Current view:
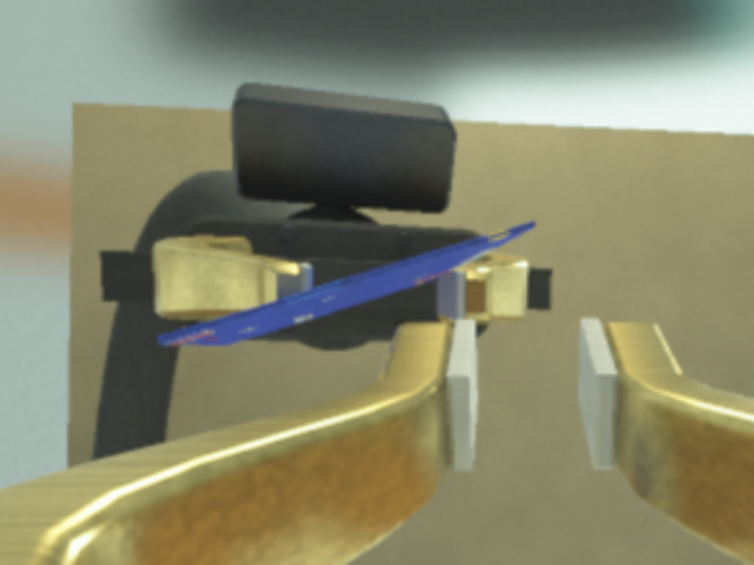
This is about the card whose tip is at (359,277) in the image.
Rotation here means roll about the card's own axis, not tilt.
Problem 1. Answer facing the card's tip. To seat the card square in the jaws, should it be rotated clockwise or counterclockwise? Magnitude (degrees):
19.0° clockwise
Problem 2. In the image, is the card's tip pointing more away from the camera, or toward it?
toward
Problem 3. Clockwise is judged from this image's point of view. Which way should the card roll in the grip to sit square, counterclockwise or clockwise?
clockwise
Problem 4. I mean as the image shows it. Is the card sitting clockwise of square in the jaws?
no
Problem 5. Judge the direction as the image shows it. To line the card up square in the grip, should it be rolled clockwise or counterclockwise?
clockwise
